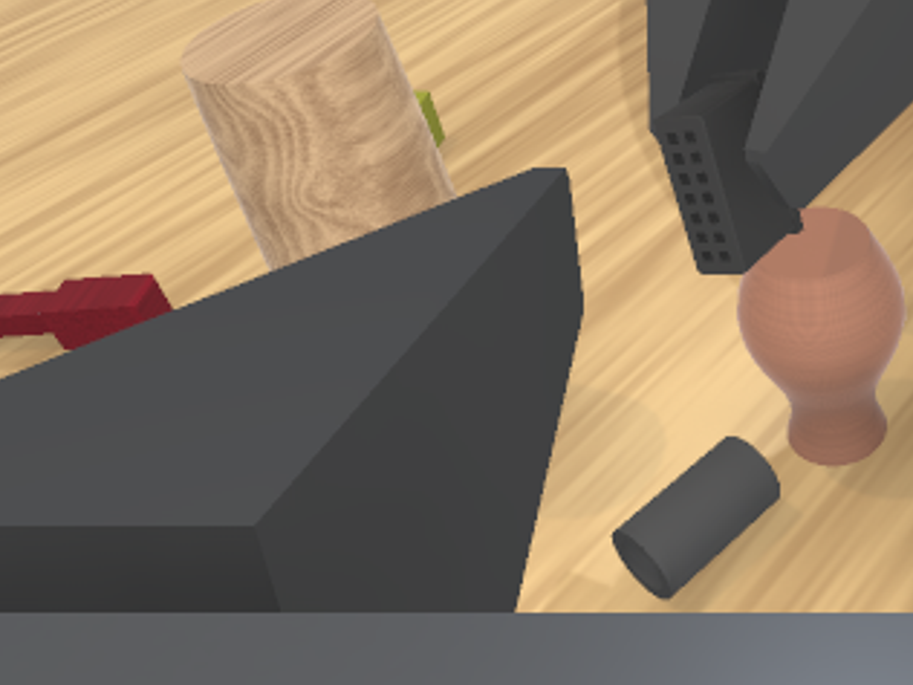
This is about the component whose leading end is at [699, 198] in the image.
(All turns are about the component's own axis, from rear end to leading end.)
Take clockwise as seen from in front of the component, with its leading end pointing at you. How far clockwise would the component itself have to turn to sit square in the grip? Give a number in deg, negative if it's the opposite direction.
+14

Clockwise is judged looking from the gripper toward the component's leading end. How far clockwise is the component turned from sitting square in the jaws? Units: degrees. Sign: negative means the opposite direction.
+14
